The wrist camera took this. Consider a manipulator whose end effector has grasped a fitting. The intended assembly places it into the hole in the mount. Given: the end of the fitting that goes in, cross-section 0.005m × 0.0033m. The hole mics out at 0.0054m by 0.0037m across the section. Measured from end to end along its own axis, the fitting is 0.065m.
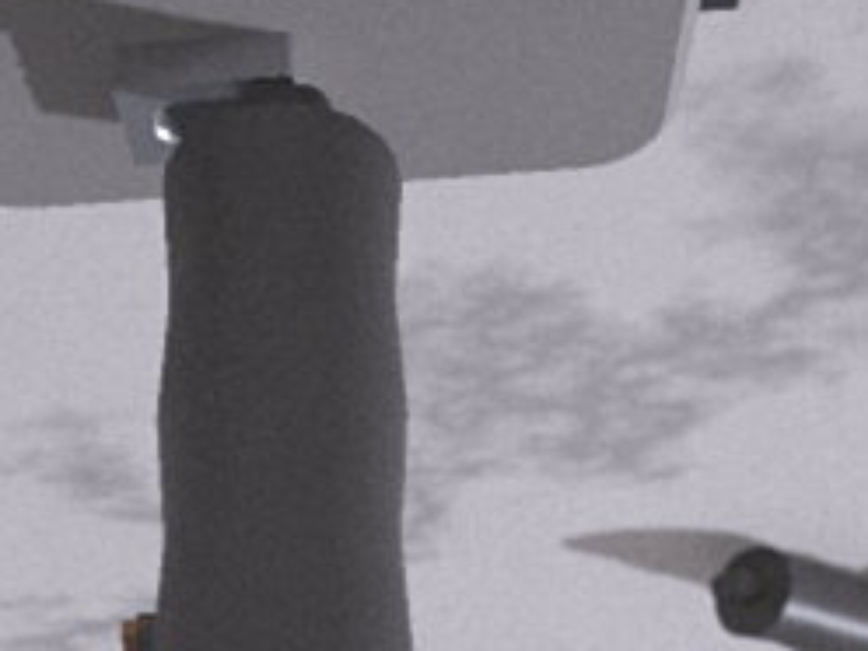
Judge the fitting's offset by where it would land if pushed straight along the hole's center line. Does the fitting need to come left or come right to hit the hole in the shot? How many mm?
Left, 3.6 mm
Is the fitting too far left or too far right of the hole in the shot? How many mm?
Right, 3.6 mm
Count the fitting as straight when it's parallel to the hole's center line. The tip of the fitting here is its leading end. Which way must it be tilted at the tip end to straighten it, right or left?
left
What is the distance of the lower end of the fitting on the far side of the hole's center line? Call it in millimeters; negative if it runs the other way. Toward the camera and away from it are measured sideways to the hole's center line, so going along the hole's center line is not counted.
-2.0
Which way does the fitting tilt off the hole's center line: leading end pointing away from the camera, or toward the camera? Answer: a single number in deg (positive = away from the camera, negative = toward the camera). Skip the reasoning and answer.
+14
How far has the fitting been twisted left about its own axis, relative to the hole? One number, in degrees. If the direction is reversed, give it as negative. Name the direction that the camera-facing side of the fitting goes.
-2
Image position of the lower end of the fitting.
[282, 108]
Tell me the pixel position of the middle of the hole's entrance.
[211, 122]
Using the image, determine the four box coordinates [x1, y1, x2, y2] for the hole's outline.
[157, 100, 264, 143]
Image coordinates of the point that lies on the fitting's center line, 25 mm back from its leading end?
[282, 540]
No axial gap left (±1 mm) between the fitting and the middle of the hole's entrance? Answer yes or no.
Yes
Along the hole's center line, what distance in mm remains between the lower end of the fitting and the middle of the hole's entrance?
0.5 mm
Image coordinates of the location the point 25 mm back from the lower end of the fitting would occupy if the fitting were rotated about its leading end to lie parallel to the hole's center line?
[297, 599]
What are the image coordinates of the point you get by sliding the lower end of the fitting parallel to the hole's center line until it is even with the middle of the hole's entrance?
[281, 98]
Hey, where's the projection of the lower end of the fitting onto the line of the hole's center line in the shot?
[211, 132]
